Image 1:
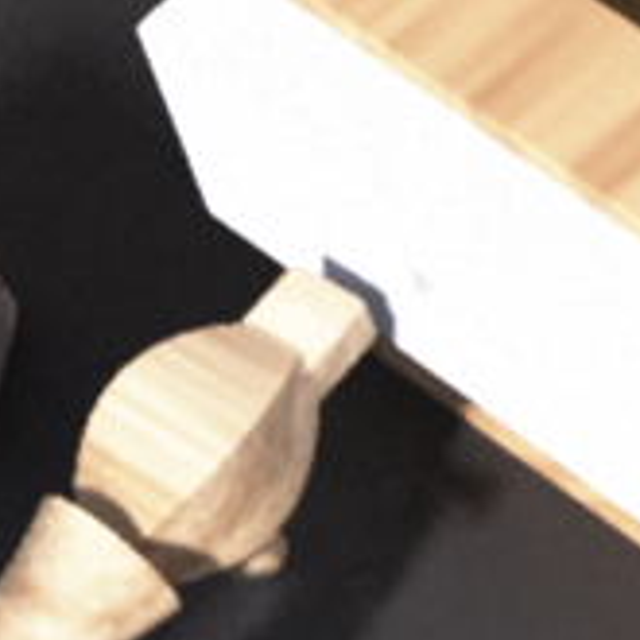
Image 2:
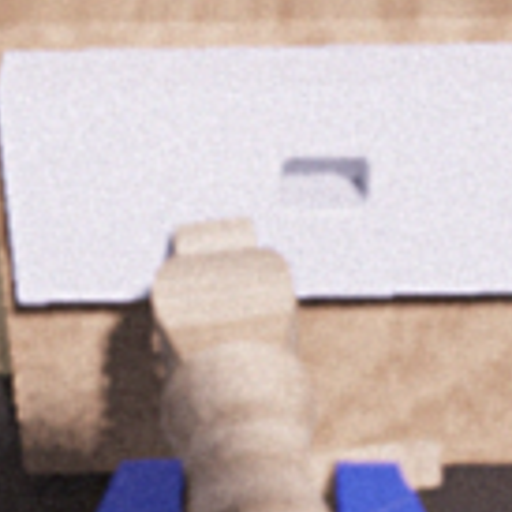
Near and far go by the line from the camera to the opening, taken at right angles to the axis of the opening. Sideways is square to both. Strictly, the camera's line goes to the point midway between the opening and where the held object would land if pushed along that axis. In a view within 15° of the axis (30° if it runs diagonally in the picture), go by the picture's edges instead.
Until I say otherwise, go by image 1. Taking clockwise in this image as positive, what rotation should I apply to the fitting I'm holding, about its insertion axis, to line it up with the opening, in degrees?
+5°
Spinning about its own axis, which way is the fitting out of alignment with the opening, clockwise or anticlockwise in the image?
It's out anticlockwise.
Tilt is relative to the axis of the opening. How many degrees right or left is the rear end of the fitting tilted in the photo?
3° right.
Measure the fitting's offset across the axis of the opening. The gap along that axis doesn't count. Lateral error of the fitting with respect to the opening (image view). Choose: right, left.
Left
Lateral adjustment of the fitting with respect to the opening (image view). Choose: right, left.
Right
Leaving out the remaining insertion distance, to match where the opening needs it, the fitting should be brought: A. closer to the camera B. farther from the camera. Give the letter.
A
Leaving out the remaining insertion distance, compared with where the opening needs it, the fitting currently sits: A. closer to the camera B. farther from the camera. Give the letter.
B
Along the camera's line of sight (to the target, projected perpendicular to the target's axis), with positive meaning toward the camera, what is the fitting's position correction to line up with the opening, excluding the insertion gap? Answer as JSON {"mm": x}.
{"mm": 9}
